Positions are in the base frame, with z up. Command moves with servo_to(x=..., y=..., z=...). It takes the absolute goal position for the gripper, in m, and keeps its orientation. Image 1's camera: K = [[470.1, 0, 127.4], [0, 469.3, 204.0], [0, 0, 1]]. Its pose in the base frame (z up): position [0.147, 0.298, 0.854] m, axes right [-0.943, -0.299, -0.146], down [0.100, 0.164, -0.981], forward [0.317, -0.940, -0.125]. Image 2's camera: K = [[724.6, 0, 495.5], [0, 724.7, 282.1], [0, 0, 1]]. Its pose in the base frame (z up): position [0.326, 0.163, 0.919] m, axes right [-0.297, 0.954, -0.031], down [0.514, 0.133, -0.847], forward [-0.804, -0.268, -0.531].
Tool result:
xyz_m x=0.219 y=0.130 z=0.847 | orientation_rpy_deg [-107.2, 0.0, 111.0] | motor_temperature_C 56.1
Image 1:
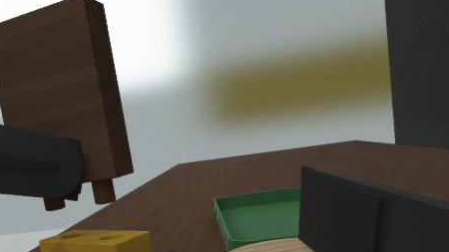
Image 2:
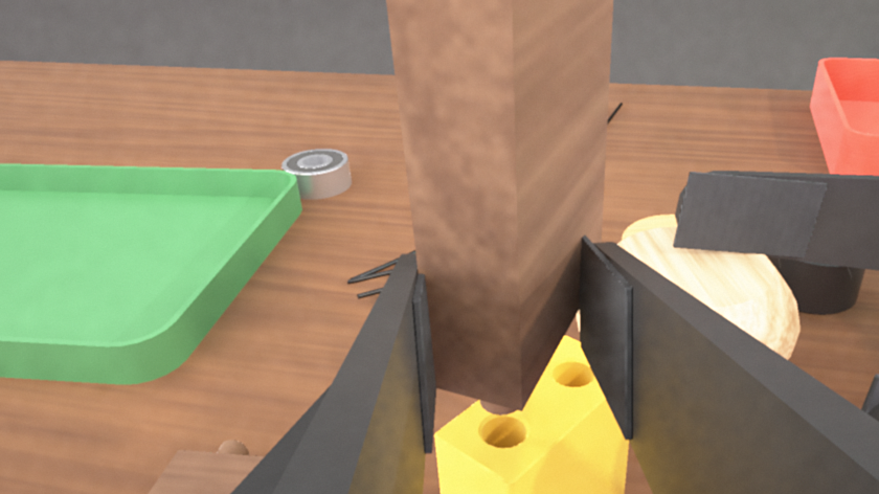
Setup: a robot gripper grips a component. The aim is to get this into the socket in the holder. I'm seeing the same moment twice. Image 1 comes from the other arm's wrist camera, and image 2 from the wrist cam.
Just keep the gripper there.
servo_to(x=0.219, y=0.130, z=0.847)
